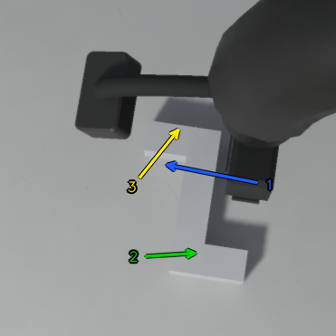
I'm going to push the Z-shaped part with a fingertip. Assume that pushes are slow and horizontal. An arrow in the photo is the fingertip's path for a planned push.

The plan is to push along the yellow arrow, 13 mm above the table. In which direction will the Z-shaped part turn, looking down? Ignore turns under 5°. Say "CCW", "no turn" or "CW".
CW
